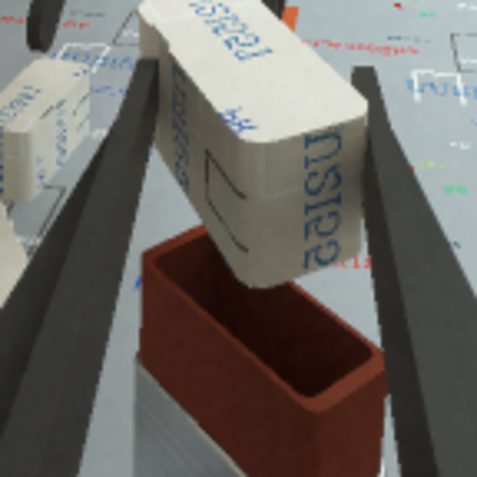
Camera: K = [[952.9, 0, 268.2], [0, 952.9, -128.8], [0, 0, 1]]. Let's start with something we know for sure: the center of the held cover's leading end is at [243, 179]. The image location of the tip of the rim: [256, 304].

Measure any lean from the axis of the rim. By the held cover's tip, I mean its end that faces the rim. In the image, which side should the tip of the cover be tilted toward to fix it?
Left
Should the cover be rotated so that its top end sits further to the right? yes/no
yes
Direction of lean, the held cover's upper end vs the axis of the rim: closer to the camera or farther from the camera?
closer
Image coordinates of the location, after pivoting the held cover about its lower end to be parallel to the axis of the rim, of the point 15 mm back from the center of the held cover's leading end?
[245, 111]
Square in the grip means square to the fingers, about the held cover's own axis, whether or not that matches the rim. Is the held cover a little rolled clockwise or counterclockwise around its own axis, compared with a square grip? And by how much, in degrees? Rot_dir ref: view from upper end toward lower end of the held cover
26.0° counterclockwise
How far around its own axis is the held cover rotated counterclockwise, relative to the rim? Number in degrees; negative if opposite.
-15.5
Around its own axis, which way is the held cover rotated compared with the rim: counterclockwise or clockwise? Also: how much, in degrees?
15.5° clockwise
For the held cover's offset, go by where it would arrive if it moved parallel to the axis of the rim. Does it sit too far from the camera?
Yes.
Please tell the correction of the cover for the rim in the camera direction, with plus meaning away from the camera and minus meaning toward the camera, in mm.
-7.7 mm
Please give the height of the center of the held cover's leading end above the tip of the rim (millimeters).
22.4
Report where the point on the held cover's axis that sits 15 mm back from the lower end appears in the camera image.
[242, 113]
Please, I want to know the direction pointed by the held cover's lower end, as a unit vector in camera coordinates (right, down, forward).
[0.00, 0.95, 0.31]
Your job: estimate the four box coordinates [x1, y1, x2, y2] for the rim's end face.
[134, 218, 396, 418]
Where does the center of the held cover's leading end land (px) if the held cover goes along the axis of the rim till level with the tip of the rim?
[239, 277]
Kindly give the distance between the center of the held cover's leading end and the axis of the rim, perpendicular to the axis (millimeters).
8.5
